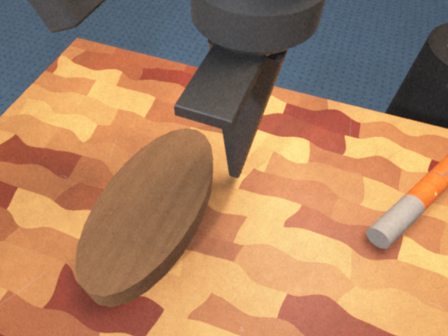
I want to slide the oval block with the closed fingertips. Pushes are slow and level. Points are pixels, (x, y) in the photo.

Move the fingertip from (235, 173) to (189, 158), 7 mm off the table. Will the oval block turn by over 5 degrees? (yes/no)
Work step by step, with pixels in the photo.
In the photo, it goes mostly left.
The center of mass is at (152, 207).
The push's line passes above the center of mass.
Pushing left, above the center of mass, turns it counterclockwise.
Answer: yes
